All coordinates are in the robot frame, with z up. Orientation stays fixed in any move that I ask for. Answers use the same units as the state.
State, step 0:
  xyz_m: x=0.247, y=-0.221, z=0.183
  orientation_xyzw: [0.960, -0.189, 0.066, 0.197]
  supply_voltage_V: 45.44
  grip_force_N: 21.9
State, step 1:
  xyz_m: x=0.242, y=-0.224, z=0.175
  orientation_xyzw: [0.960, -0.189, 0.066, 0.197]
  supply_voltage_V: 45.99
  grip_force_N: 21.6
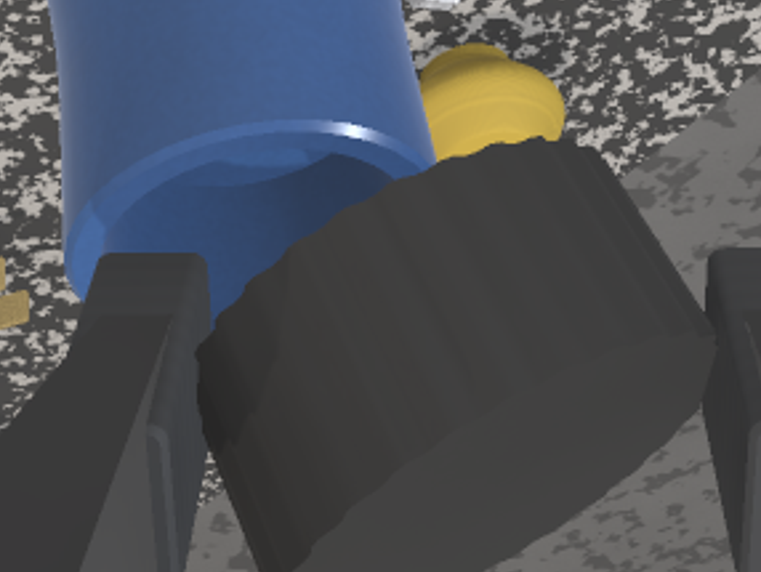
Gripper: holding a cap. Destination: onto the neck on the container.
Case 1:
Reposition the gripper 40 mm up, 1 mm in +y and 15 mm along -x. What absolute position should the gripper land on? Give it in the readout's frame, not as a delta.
x=0.227, y=-0.223, z=0.215

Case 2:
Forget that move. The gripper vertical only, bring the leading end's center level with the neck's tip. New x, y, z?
x=0.242, y=-0.224, z=0.169

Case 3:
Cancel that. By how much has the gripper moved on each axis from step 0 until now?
x=-0.005, y=-0.003, z=-0.008

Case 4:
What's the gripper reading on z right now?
0.175
